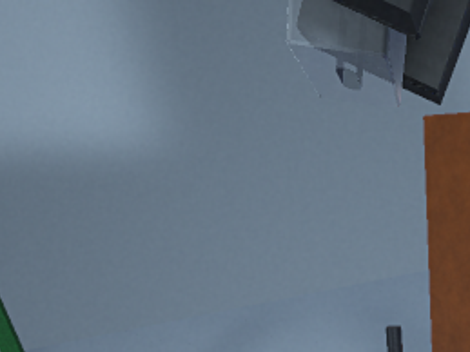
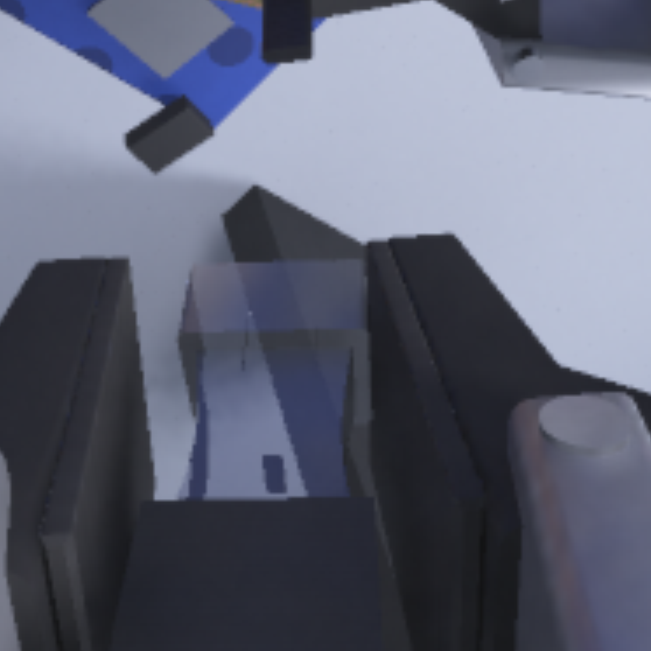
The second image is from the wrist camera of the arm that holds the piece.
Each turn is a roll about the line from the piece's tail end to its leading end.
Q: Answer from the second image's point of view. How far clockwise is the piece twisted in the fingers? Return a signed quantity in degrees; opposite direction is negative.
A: -3
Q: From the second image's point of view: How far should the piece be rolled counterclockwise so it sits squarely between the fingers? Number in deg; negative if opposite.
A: -3
